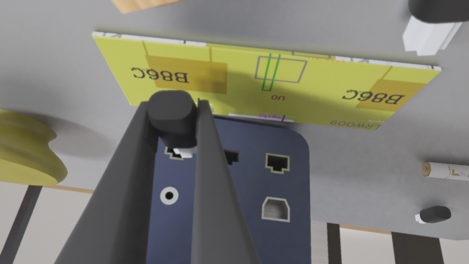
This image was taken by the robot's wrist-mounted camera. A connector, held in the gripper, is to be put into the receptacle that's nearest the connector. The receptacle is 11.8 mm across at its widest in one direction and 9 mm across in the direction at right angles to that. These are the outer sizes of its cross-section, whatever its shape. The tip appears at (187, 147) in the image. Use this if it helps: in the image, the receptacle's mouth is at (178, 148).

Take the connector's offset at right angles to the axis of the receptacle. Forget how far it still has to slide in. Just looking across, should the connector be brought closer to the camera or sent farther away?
farther away
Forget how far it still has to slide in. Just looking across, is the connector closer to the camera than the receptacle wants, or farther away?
closer
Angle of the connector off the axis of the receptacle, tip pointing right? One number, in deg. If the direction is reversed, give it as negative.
9
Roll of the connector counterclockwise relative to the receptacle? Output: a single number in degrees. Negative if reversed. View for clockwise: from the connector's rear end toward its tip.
6
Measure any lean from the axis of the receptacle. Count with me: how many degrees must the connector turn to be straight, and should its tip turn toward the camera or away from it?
2 degrees, away from the camera.
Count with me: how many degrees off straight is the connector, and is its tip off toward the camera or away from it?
2 degrees, toward the camera.
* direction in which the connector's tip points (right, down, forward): [0.02, 0.44, 0.90]
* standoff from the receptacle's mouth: 14.5 mm
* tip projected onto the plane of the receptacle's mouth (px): (188, 157)
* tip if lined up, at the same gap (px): (177, 137)
